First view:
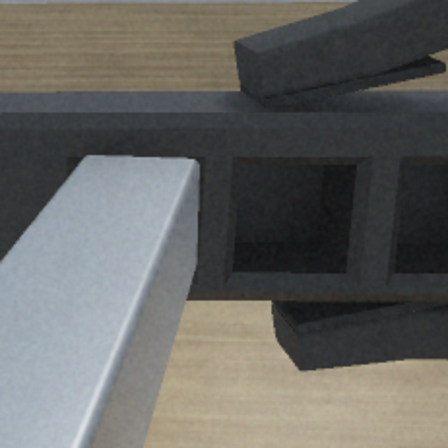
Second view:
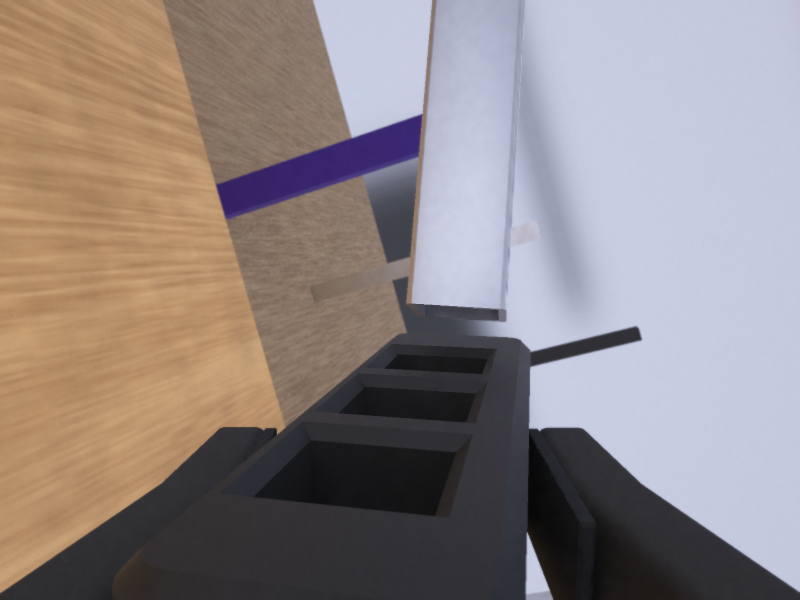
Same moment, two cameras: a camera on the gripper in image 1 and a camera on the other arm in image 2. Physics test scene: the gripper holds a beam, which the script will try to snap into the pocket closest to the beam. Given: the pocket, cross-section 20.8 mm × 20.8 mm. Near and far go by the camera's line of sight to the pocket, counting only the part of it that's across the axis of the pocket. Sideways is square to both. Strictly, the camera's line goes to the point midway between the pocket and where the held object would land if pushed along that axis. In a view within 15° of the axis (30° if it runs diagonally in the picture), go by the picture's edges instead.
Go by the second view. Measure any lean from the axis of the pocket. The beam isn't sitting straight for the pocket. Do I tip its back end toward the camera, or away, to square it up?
Toward
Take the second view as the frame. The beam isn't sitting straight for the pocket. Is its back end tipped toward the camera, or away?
Away
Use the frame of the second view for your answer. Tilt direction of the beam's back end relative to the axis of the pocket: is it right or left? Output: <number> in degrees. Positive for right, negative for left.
+3
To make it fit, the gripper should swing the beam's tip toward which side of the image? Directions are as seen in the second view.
Right
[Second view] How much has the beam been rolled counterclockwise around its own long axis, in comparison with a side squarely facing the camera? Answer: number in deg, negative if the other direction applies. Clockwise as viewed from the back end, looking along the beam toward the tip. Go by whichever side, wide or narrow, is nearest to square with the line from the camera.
-5
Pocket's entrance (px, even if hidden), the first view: [133, 222]
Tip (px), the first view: [139, 212]
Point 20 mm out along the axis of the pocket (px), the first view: [151, 257]
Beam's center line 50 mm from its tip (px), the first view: [91, 306]
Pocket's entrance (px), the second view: [435, 357]
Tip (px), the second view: [458, 313]
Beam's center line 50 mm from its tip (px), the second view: [474, 93]
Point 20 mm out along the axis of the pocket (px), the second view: [436, 264]
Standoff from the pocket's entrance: 9.7 mm
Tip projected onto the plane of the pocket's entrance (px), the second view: [458, 358]
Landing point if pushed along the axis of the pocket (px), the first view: [130, 197]
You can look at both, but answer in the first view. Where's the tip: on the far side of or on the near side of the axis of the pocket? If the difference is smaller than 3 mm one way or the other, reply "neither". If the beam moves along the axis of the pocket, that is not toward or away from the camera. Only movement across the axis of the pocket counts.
Near side
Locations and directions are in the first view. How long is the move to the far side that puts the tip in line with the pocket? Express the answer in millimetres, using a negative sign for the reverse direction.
+4.5
